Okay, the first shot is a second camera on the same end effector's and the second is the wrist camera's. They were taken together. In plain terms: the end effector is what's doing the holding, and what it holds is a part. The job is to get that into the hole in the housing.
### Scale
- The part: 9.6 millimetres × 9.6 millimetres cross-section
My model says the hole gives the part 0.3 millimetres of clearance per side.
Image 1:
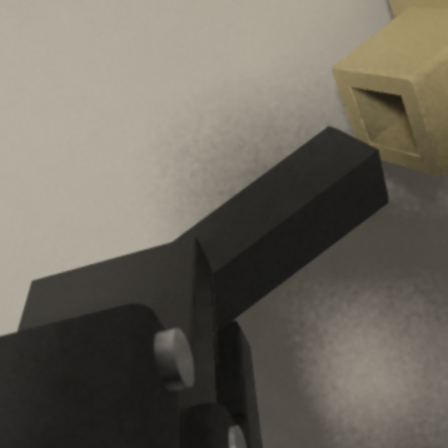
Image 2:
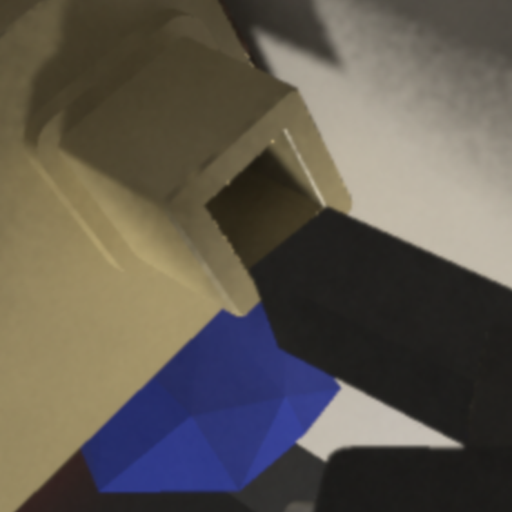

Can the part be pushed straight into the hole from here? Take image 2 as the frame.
No. Swing the part's tail end 2 degrees toward the bottom of the picture, pivoting on its tip. Turn it 10 degrees anticlockwise, as seen from its tail end. Shift the part 4 mm toward the top of the picture and 2 mm away from the viewer. Then push it straight in.
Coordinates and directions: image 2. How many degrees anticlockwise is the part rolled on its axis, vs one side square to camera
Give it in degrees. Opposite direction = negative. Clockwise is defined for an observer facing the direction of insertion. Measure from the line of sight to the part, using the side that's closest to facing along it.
-34
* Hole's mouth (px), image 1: [384, 121]
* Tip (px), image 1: [362, 161]
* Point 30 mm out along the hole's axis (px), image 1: [226, 246]
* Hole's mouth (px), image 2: [268, 206]
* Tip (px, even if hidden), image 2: [297, 275]
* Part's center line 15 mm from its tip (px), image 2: [426, 337]
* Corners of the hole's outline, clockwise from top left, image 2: [205, 205], [285, 131], [324, 206], [252, 277]
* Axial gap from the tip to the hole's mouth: 8 mm
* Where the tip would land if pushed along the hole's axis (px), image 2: [234, 239]
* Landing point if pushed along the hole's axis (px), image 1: [407, 125]
